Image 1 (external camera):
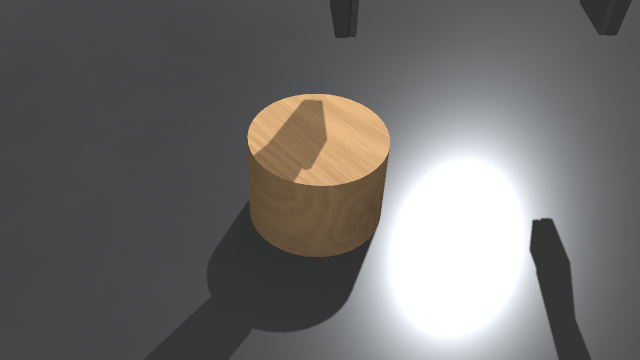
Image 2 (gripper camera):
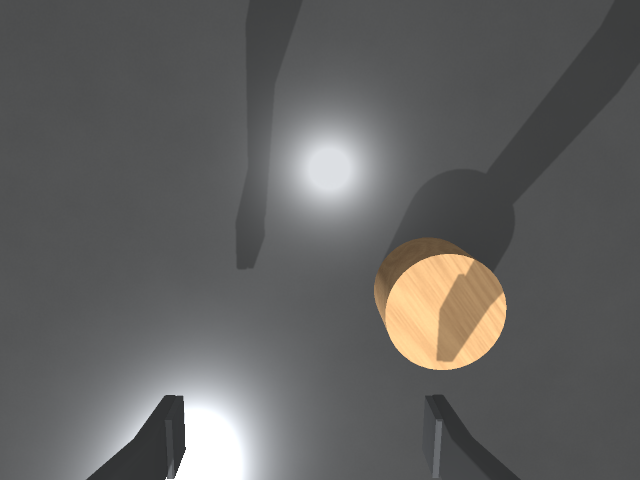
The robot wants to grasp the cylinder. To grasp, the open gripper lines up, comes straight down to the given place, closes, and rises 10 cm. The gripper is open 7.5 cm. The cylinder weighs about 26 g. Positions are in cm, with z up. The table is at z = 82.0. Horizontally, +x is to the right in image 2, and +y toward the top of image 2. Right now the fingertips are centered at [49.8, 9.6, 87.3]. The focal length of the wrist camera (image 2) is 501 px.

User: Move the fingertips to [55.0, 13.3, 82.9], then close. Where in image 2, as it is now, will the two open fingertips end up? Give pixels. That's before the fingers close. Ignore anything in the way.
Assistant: [343, 271] and [534, 272]

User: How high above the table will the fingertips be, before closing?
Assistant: 0.9 cm

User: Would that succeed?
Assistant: Yes.

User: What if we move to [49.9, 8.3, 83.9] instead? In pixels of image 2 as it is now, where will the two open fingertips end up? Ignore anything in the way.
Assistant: [210, 403] and [405, 403]

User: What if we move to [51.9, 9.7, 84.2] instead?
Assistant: [261, 374] and [460, 374]

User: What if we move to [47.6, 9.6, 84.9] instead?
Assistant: [139, 386] and [348, 386]

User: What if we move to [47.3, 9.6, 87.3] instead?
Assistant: [106, 423] and [346, 423]

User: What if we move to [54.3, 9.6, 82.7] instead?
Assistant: [324, 359] and [507, 359]

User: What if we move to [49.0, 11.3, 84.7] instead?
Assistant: [178, 340] and [388, 340]
